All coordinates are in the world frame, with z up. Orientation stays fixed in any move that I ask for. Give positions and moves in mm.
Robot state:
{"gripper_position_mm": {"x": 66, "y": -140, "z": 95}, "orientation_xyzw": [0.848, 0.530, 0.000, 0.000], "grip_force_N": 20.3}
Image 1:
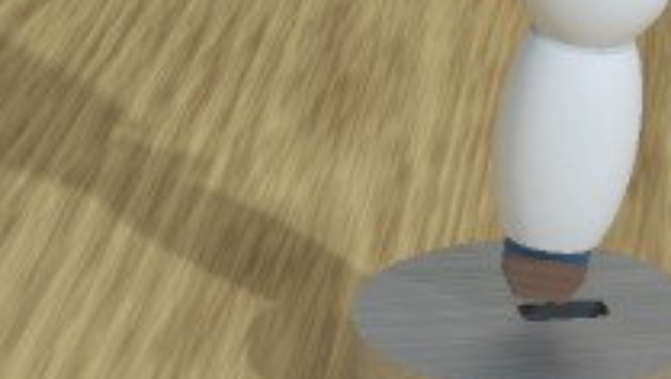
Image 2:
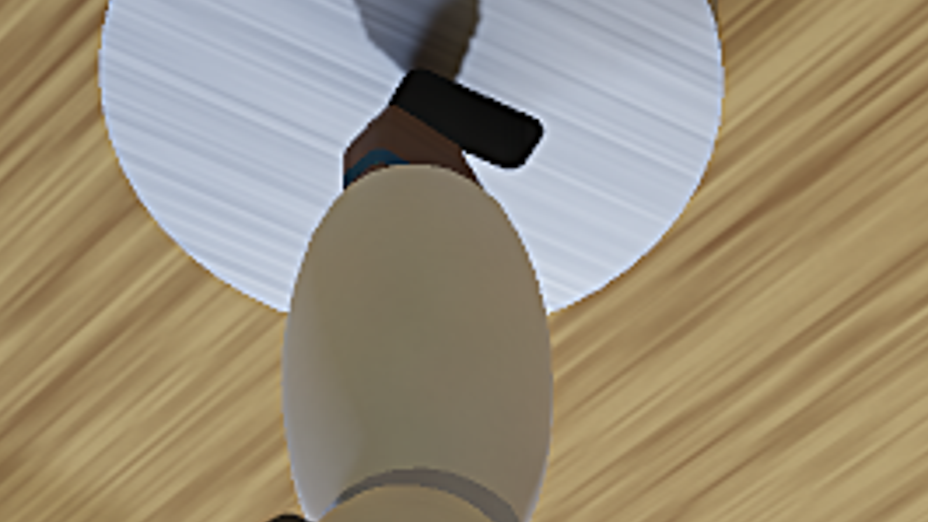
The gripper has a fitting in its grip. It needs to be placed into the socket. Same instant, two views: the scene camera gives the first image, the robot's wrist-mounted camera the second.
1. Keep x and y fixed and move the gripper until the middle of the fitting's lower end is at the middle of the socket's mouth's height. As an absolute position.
{"x": 66, "y": -140, "z": 92}
